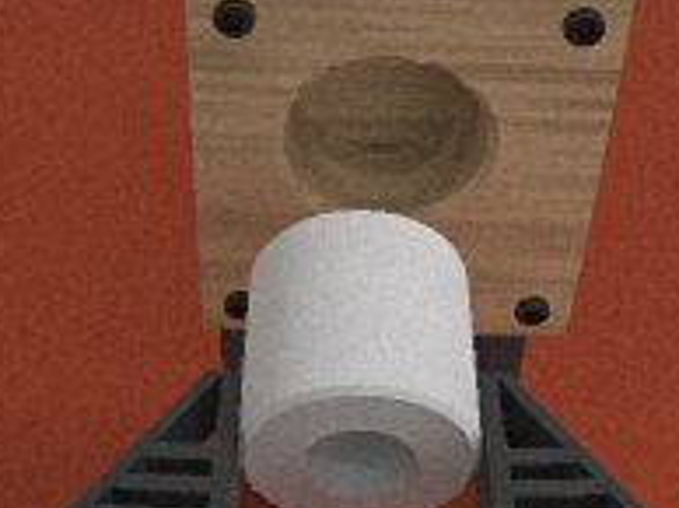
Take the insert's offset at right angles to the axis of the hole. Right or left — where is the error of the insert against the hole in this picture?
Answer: Left
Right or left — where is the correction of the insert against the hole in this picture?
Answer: Right
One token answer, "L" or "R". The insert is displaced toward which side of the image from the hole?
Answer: L
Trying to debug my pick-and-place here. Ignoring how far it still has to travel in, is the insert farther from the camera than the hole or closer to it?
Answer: Farther
